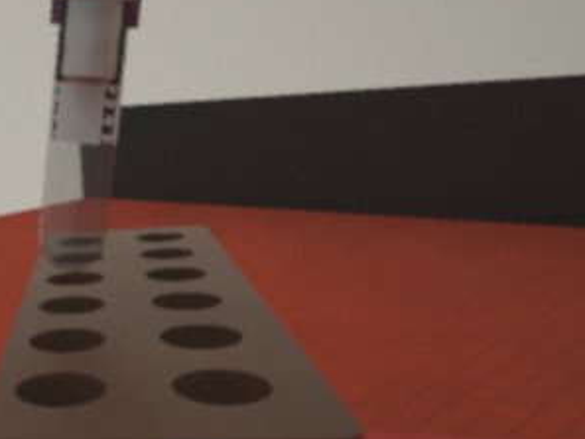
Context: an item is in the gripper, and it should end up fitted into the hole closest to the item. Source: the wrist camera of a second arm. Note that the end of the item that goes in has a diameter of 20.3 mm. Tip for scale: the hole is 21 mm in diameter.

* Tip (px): [68, 268]
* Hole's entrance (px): [71, 305]
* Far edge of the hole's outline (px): [70, 296]
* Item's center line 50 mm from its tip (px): [85, 107]
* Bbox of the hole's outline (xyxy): [38, 296, 104, 314]
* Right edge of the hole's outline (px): [105, 303]
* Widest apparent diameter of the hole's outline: 67 px
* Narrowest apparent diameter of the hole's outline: 18 px
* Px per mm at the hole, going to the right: 3.2
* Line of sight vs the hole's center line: 74°
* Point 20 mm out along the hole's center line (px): [67, 243]
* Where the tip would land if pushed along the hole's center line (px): [71, 304]
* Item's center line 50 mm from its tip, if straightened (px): [58, 107]
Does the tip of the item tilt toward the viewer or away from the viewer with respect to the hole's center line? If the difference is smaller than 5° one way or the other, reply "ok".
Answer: ok
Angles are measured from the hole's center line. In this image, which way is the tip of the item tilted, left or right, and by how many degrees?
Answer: Left, 9 degrees
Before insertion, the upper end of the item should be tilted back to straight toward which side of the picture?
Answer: Left
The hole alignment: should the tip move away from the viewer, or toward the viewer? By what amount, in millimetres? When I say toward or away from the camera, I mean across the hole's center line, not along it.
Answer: Unclear from this view: probably between 9.0 mm toward and 2.0 mm away. A closer look or another angle would help.
